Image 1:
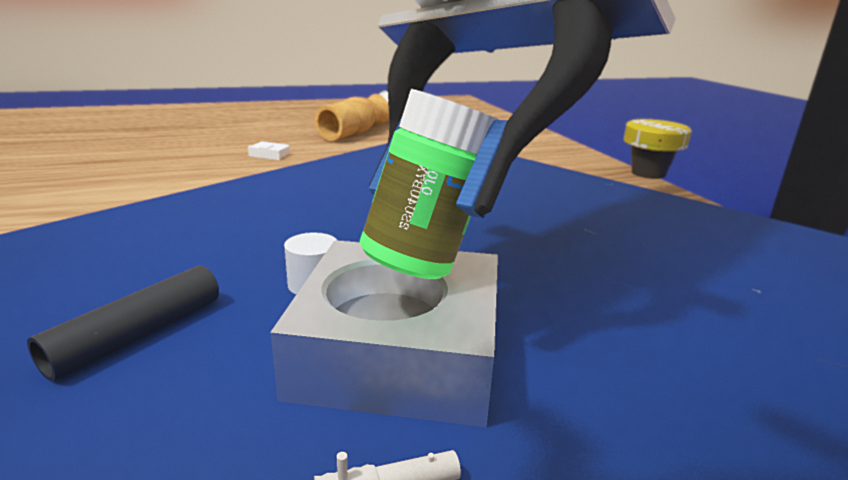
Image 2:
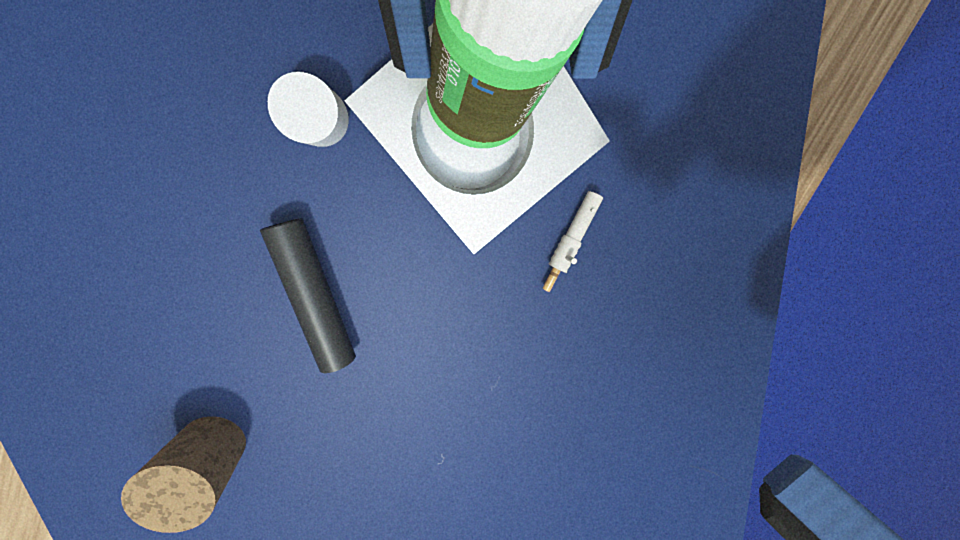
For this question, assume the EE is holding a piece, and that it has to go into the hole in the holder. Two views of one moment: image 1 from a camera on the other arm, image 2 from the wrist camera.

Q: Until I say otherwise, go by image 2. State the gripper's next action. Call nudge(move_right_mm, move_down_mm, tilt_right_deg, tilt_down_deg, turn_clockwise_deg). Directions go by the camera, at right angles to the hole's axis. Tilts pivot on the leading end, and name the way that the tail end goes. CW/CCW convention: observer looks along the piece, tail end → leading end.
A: nudge(0.0, 8.2, -3, 20, 0)
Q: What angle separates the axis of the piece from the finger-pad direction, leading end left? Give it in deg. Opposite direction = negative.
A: 12
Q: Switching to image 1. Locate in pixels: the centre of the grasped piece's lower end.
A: (403, 261)
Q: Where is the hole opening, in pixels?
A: (385, 286)
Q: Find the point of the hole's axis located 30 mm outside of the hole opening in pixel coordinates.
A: (385, 202)
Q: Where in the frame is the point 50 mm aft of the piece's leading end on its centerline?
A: (452, 118)
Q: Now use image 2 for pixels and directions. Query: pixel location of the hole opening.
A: (474, 131)
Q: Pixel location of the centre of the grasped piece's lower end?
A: (477, 101)
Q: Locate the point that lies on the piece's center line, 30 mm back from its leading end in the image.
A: (502, 33)
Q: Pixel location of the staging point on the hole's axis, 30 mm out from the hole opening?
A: (490, 119)
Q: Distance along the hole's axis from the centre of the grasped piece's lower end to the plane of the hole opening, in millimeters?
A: 6.8 mm
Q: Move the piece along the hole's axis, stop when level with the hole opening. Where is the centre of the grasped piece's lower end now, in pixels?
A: (474, 105)
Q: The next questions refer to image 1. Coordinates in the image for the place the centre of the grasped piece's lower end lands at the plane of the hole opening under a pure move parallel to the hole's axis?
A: (403, 279)
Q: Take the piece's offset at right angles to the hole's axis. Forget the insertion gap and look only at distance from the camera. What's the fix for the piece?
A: Move it toward the camera.
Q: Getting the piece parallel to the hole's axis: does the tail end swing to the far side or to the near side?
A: near side
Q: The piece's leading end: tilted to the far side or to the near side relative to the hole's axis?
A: near side
